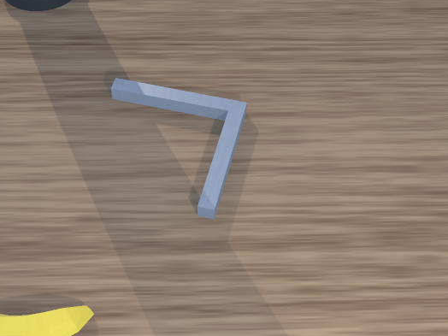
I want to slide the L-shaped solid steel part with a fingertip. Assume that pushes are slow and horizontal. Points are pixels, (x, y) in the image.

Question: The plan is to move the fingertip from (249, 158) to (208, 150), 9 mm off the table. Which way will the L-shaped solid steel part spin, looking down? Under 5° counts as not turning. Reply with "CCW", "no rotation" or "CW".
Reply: CW

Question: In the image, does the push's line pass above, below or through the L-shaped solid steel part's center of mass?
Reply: Below it

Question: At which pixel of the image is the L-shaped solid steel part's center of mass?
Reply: (197, 128)

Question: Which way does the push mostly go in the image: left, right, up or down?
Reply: left
